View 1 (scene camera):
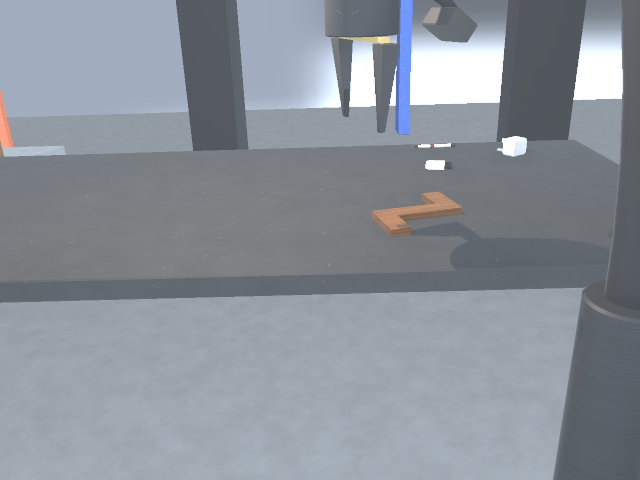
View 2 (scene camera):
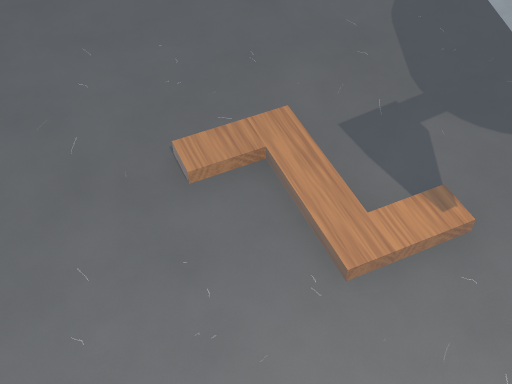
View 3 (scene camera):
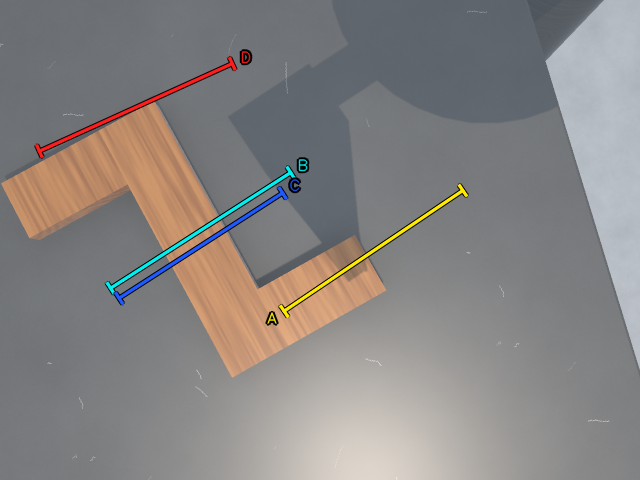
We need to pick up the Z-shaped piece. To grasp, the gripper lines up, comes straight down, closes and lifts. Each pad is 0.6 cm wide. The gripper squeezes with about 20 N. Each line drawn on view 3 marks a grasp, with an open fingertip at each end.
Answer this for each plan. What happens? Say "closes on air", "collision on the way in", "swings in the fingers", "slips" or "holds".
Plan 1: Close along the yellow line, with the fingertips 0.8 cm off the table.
collision on the way in
